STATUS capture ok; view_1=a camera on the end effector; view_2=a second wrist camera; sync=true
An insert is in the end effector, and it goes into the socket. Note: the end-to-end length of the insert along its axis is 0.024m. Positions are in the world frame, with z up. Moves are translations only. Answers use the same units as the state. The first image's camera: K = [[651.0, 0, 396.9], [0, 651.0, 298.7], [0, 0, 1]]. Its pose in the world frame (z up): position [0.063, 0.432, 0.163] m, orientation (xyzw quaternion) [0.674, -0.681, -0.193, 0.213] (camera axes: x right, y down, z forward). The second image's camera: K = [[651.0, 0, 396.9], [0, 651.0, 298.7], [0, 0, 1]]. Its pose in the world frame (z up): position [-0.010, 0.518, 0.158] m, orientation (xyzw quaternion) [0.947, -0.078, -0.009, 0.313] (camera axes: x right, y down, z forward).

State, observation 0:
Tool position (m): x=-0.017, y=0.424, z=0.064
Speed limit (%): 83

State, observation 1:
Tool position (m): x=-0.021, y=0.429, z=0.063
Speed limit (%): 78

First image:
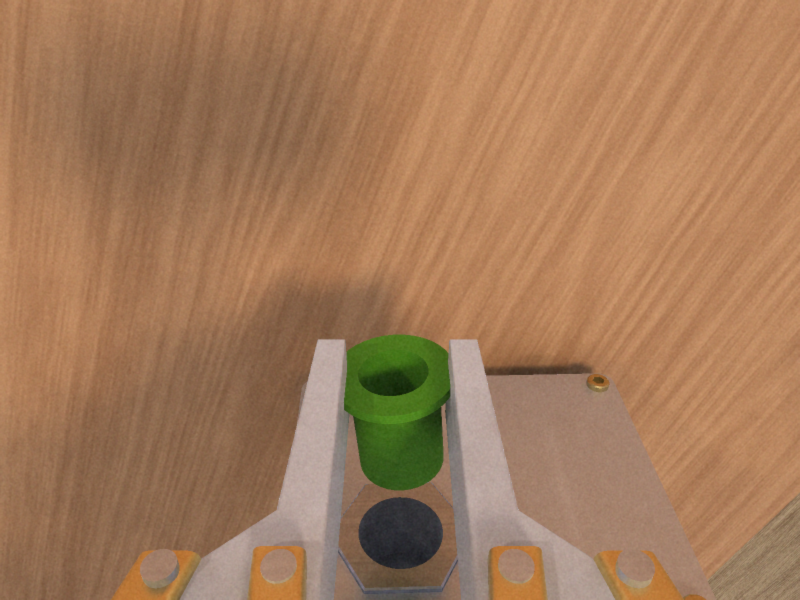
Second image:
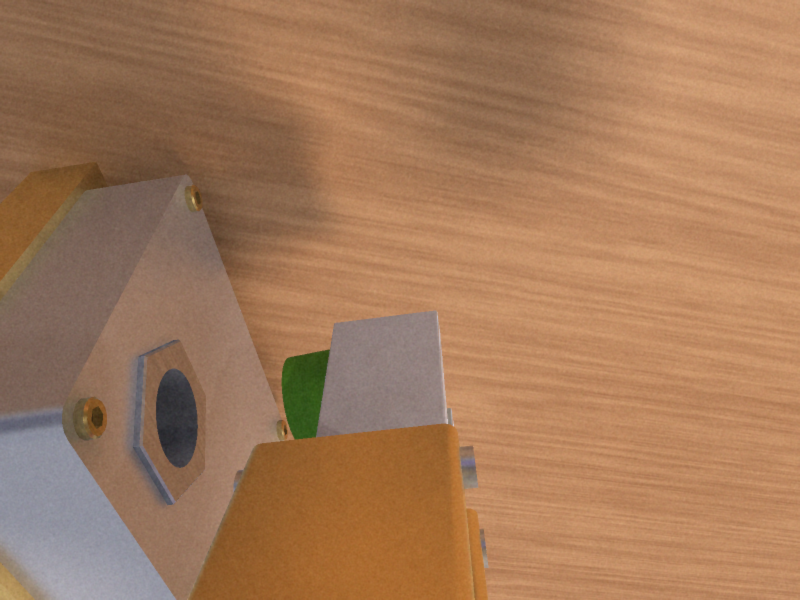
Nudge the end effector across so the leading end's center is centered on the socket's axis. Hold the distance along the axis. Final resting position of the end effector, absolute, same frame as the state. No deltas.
x=-0.021, y=0.429, z=0.063
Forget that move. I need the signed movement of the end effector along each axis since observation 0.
x=-0.004, y=0.005, z=-0.001
